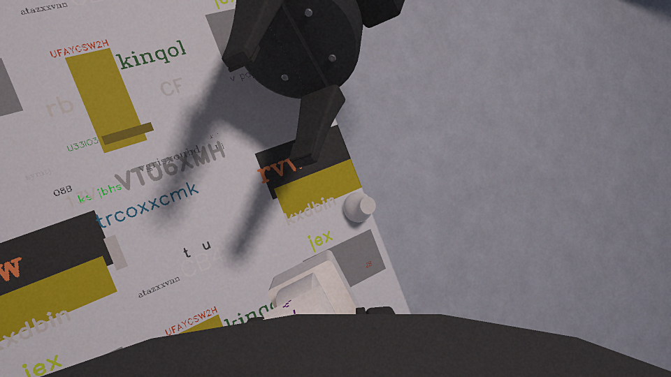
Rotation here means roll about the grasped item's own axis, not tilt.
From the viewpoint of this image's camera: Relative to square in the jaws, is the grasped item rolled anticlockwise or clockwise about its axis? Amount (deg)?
23° anticlockwise
